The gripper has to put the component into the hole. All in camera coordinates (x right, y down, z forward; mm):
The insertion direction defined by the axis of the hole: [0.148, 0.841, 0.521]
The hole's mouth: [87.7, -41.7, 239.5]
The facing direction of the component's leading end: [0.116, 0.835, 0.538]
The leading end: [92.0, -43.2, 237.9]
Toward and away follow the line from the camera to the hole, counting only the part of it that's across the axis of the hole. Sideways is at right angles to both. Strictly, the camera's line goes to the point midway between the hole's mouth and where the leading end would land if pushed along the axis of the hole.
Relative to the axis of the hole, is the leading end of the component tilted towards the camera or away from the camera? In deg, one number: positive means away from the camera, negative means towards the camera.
0
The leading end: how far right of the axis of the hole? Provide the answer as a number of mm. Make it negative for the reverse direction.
+4.5
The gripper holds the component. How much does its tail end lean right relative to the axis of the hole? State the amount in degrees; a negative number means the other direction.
+2
